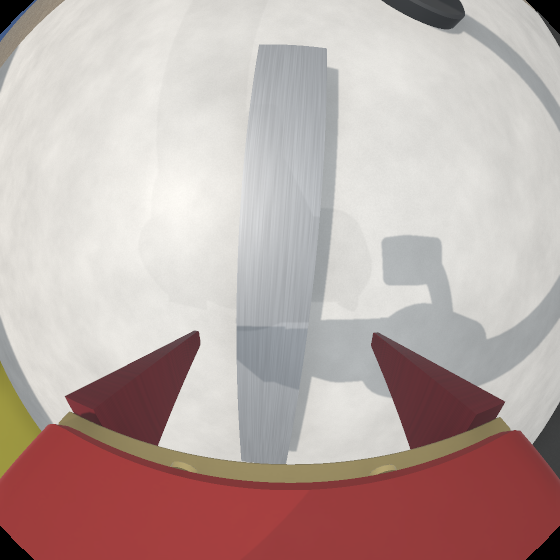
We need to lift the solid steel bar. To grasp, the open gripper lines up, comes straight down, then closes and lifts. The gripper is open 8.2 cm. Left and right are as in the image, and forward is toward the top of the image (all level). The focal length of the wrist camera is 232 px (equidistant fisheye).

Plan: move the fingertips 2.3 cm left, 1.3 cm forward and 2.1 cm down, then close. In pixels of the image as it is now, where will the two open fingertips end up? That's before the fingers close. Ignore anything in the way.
[173, 297] and [320, 299]

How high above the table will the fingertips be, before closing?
0.6 cm

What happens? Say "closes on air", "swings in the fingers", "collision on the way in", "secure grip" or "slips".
secure grip

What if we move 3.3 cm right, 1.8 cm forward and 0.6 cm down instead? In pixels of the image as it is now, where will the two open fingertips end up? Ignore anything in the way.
[268, 298] and [429, 297]

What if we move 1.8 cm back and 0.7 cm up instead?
[200, 374] and [369, 376]

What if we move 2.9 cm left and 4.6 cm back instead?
[168, 399] and [307, 410]

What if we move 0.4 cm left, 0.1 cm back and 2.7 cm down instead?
[208, 317] and [349, 319]

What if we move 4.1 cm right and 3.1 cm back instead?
[285, 392] and [425, 380]
